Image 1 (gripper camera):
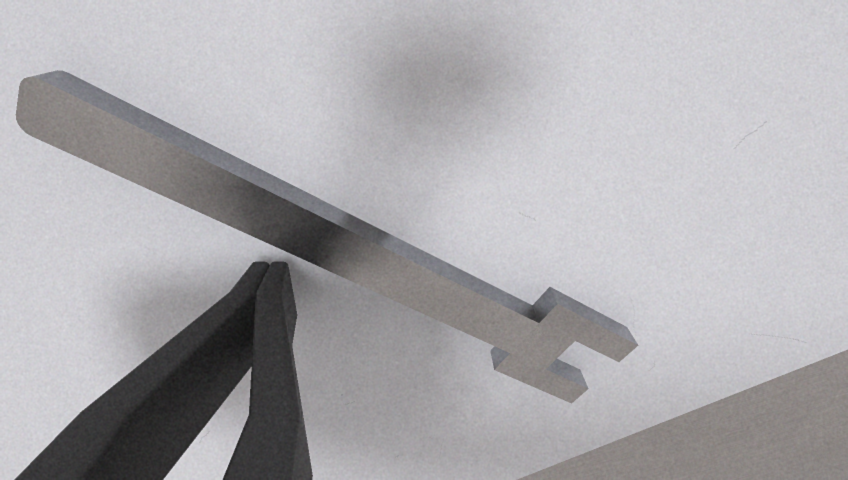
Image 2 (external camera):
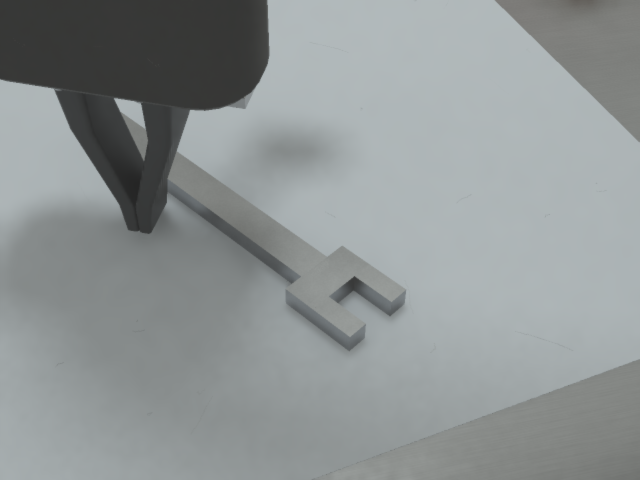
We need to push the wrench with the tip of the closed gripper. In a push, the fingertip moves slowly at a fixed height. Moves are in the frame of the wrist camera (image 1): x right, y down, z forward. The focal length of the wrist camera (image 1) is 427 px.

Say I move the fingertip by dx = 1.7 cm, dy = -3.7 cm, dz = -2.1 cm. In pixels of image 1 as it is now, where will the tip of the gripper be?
(308, 172)

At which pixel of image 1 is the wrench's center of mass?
(396, 269)

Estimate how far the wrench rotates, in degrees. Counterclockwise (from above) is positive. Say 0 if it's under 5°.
-21
